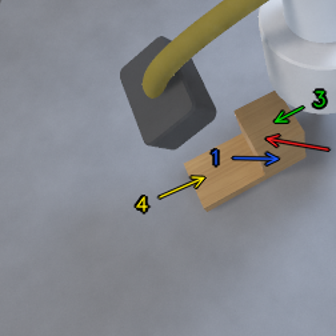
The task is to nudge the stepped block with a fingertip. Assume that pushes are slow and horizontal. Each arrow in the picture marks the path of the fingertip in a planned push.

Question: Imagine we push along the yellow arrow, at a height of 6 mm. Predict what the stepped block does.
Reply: It slides along with almost no turn.
